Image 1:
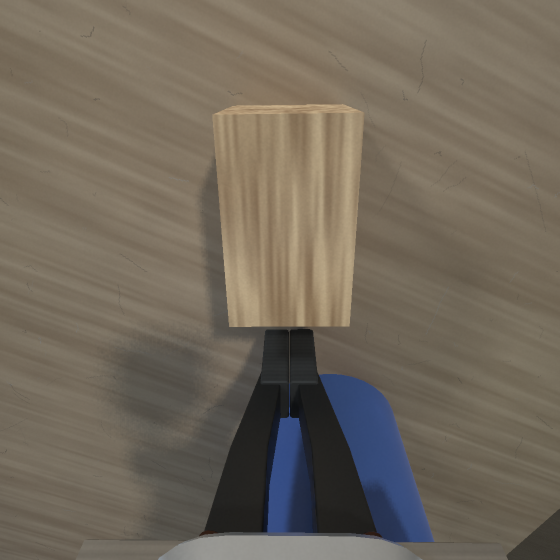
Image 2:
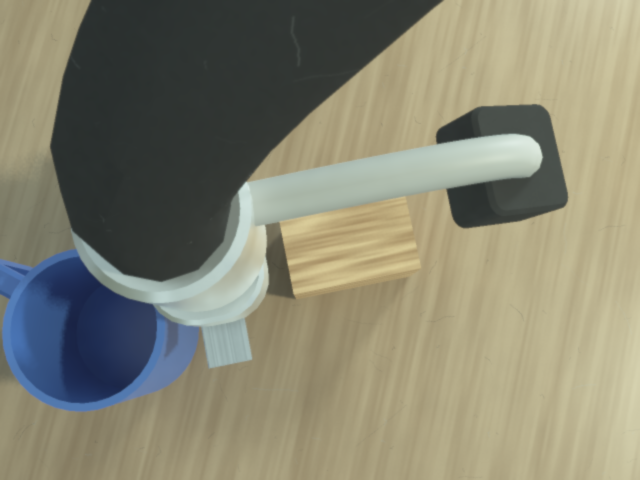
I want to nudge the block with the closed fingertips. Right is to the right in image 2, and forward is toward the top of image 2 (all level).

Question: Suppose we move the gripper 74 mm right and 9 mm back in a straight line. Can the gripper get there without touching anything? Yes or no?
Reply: No
